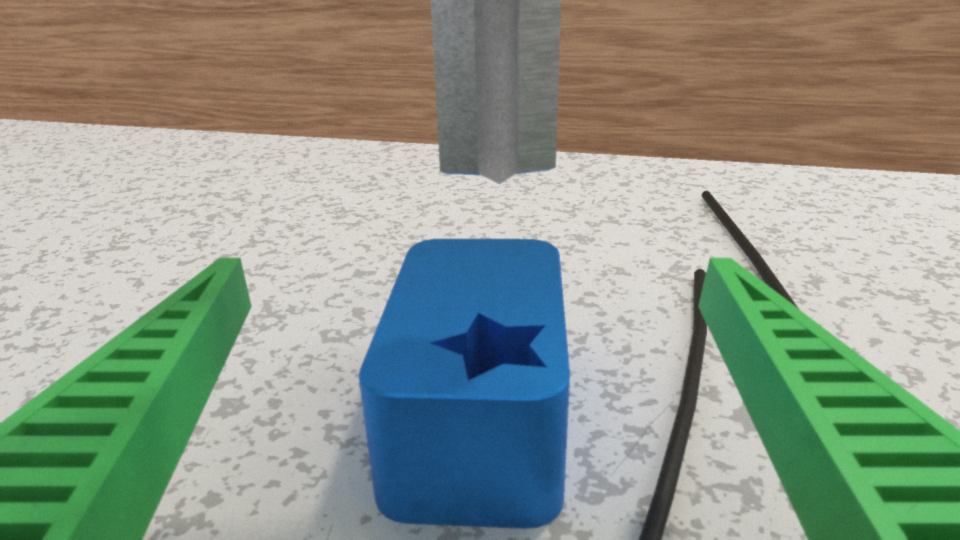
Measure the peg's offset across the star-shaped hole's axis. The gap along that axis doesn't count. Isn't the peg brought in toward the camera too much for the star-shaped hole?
No
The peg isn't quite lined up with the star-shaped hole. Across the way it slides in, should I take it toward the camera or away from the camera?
toward
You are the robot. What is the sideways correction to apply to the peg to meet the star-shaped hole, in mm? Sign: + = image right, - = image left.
-1.4 mm
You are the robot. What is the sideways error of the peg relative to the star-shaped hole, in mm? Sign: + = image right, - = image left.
+1.4 mm
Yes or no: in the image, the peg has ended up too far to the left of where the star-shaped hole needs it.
No
